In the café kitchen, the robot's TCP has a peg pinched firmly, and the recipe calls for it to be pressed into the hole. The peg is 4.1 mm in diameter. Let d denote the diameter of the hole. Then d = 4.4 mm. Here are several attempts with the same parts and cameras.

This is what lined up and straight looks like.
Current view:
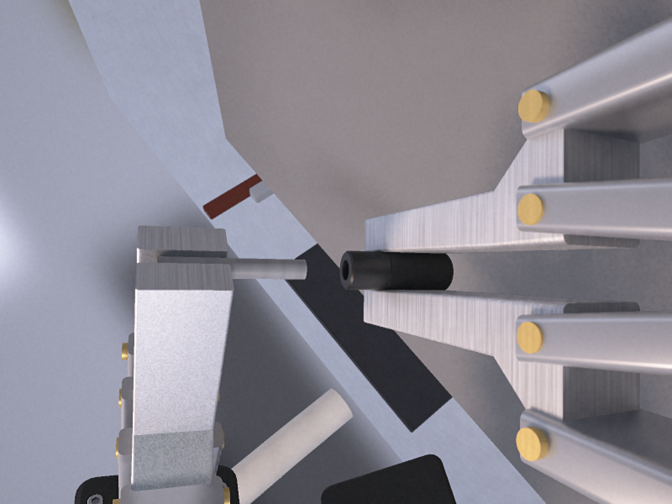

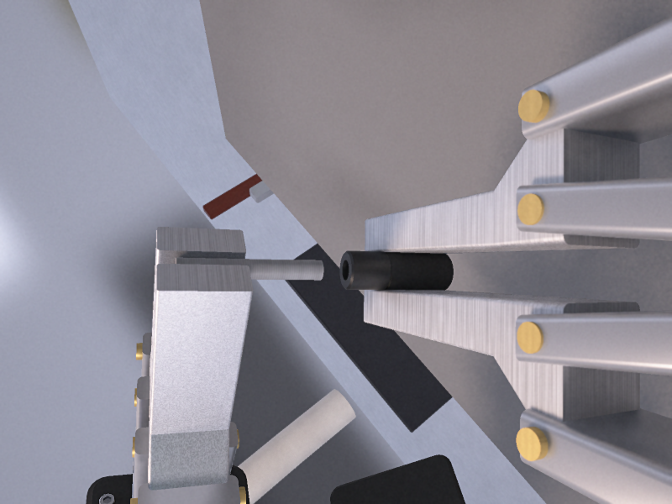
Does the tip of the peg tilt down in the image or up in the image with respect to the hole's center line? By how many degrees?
0°

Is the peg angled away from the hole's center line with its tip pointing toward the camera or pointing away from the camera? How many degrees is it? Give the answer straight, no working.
0°

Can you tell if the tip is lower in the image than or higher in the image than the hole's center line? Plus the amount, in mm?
0 mm

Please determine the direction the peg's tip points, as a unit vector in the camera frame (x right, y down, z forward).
[0.94, 0.02, 0.33]

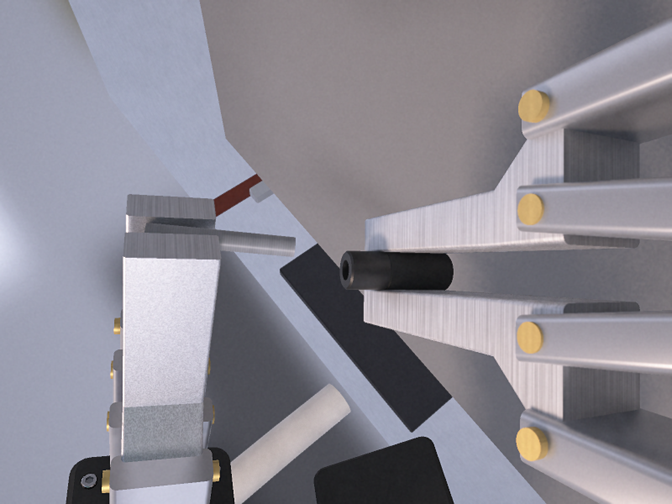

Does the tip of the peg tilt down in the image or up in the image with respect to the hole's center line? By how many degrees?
4° down

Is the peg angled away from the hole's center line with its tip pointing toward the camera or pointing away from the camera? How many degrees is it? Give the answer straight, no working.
8° toward

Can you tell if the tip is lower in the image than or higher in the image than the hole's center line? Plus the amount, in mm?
5 mm higher

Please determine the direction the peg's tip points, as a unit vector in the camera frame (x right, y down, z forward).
[0.98, 0.09, 0.20]

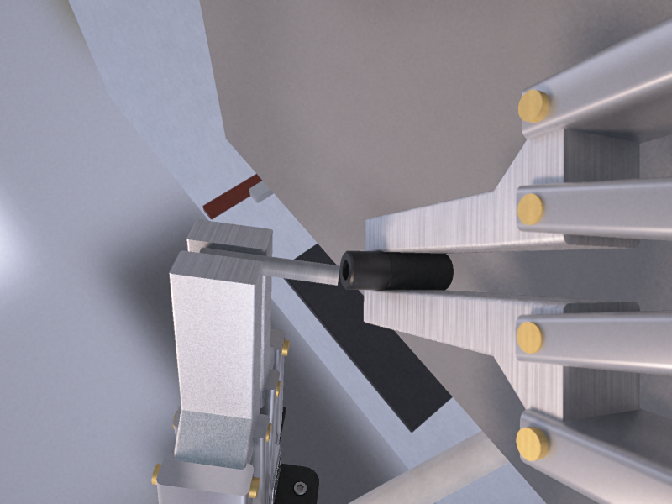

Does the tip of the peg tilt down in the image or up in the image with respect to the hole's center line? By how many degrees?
7° down

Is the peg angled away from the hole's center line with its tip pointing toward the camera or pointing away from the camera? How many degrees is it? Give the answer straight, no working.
19° toward

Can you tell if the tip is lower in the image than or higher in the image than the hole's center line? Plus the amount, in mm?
1 mm lower

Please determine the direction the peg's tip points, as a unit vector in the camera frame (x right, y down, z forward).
[0.99, 0.13, -0.01]

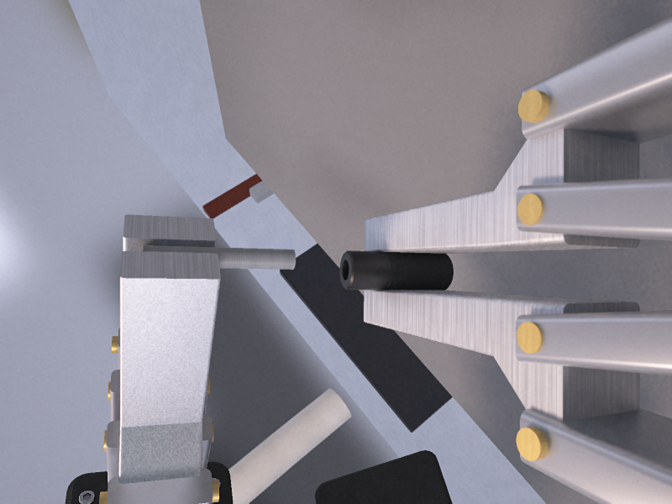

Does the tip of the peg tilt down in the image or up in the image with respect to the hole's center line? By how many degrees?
0°

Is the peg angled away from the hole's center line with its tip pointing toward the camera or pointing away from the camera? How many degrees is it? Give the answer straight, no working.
0°

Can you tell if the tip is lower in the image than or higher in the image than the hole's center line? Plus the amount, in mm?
2 mm higher

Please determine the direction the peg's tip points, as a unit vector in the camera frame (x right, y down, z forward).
[0.95, 0.03, 0.33]

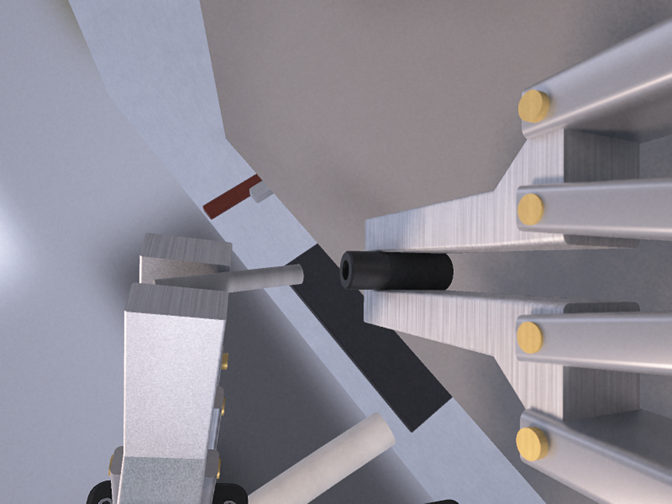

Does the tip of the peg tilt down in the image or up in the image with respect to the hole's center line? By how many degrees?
7° up

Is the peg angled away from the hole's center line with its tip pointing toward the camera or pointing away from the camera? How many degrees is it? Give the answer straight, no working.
8° away

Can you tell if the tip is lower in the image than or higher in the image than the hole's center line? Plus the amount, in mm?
1 mm lower

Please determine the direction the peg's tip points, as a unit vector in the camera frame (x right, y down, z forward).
[0.88, -0.08, 0.46]

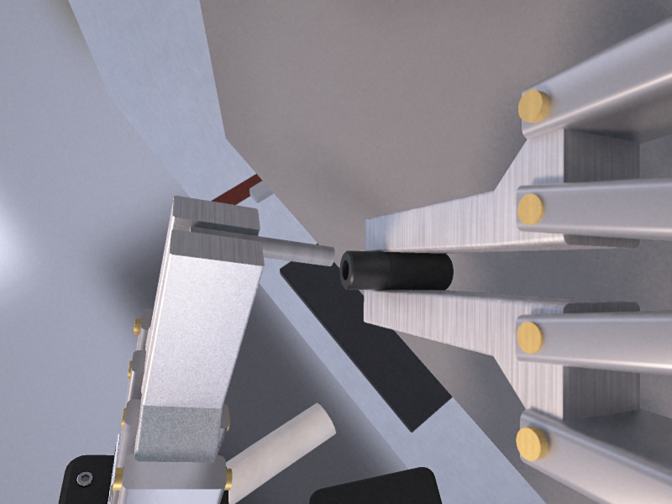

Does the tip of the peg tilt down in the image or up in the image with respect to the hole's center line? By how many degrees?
6° down

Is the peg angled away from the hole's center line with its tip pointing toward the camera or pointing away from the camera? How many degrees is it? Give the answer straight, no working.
1° away

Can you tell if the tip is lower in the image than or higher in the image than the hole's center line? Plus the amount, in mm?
3 mm higher

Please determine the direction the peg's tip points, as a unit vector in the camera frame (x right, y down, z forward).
[0.93, 0.13, 0.33]

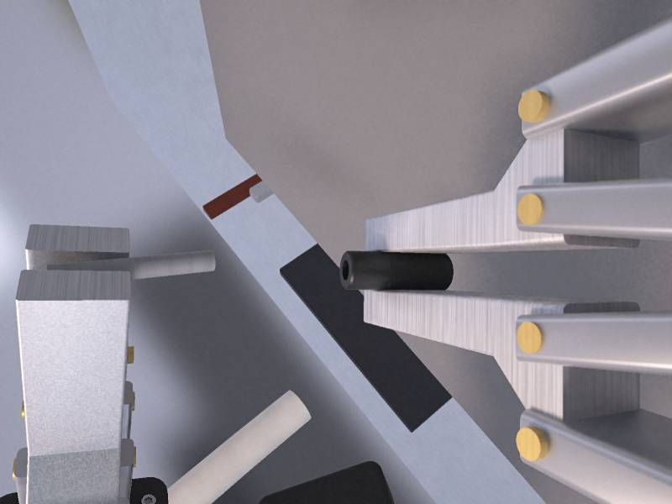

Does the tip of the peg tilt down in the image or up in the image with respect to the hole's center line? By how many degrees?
7° up

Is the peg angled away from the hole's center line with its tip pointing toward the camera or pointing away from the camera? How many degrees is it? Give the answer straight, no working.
9° away

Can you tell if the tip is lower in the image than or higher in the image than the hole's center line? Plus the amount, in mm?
1 mm higher

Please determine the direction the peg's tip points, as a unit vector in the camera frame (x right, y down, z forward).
[0.88, -0.09, 0.47]
